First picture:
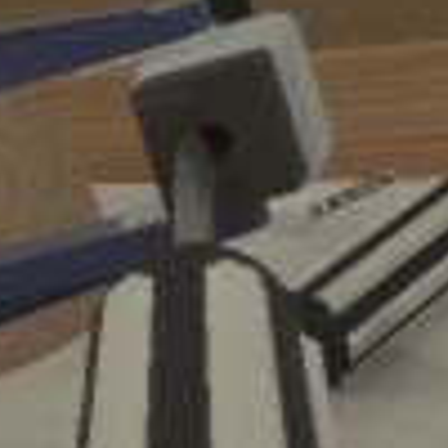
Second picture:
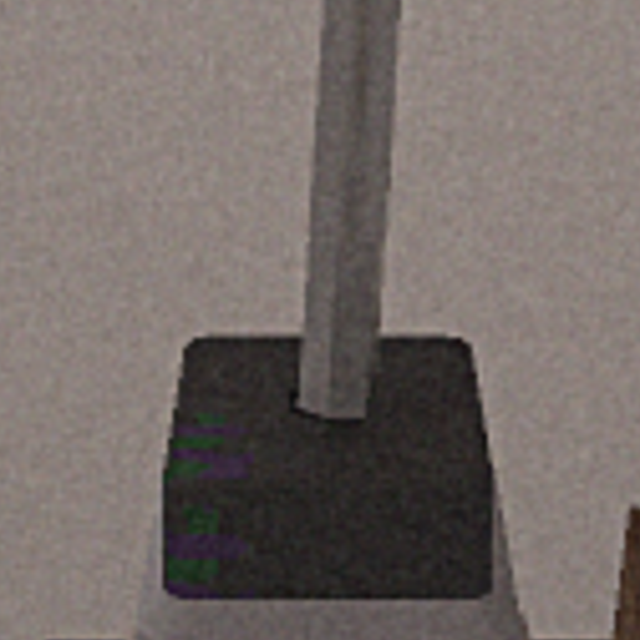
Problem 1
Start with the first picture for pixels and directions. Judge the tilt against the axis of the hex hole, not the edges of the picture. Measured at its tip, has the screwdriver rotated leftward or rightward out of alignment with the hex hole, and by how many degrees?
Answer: Leftward, 11°

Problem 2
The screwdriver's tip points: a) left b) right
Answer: a

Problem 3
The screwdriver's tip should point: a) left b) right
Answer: b

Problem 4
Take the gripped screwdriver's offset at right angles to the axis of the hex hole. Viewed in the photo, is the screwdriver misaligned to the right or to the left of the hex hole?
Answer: Left

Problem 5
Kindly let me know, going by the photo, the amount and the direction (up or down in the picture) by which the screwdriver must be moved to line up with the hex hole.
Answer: Up, 1.4 mm

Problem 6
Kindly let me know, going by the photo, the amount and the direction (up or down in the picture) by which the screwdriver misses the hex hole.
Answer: Down, 1.4 mm

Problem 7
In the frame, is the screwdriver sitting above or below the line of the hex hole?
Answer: Below
